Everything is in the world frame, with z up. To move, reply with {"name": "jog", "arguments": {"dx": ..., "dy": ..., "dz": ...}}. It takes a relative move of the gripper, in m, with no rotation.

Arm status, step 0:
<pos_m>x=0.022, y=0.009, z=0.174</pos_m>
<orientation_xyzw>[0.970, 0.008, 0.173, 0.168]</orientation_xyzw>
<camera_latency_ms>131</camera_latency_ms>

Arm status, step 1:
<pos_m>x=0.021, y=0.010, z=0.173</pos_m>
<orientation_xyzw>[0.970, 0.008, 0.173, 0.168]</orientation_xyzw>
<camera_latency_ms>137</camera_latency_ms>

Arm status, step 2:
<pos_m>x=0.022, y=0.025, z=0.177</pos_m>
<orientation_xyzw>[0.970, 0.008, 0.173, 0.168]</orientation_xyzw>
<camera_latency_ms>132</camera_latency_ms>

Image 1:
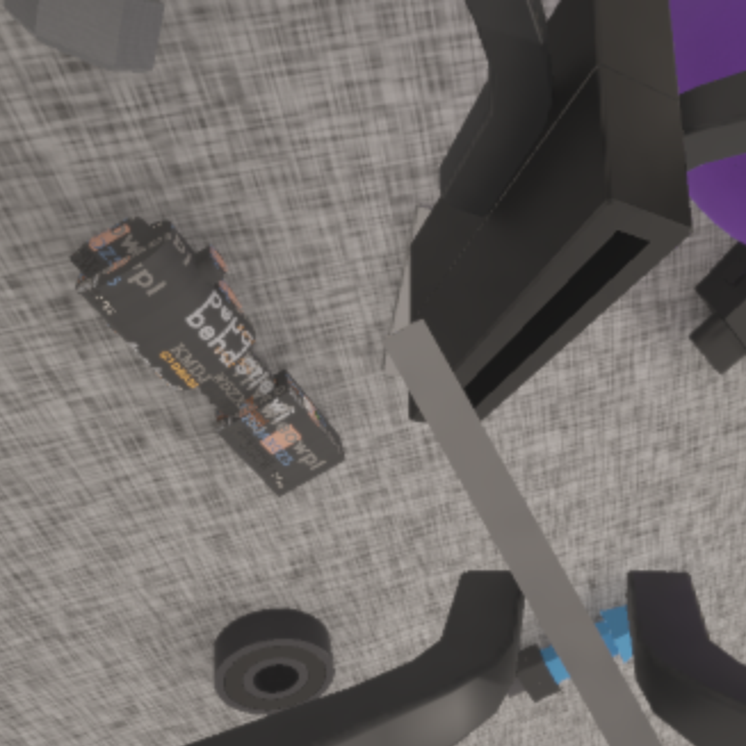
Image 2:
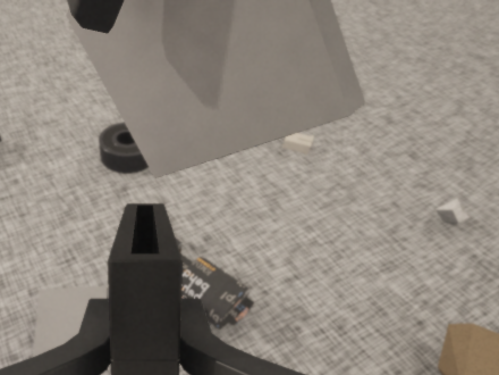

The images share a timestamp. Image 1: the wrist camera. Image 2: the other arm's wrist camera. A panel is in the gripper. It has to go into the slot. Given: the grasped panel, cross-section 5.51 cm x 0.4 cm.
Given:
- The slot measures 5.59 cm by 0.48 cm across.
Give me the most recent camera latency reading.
132 ms

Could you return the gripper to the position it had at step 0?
{"name": "jog", "arguments": {"dx": 0.000, "dy": -0.016, "dz": -0.003}}
